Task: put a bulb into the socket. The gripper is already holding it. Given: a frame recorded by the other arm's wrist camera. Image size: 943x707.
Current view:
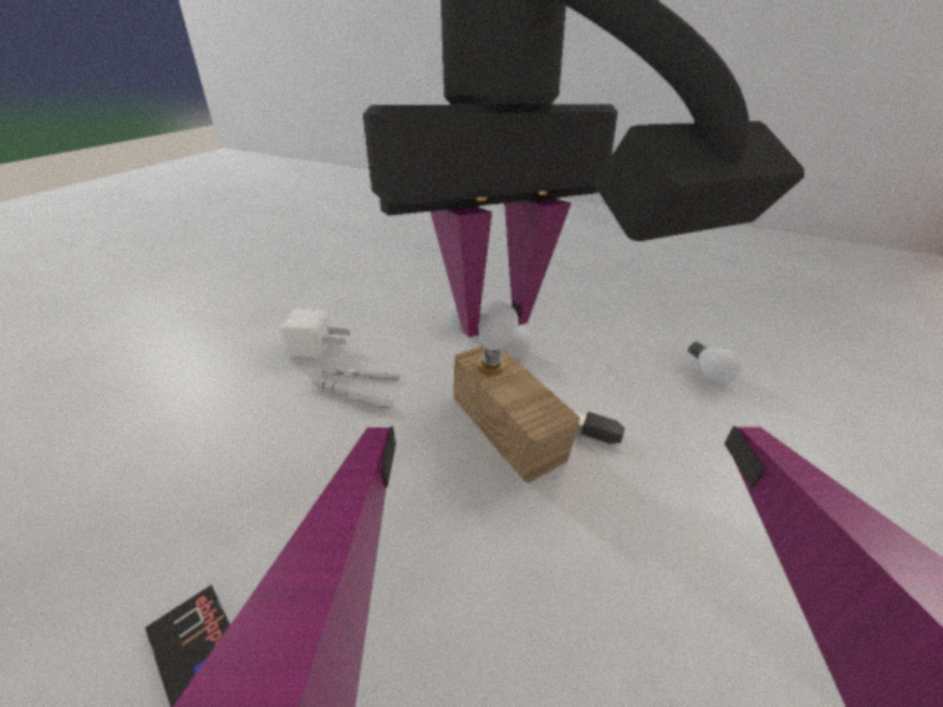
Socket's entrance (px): [491, 362]
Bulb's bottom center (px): [491, 359]
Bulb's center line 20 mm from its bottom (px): [494, 333]
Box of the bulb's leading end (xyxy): [482, 354, 501, 365]
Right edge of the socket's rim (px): [502, 363]
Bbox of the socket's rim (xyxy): [480, 356, 502, 369]
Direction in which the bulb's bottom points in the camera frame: [-0.05, 0.80, 0.60]
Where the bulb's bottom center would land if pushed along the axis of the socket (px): [491, 361]
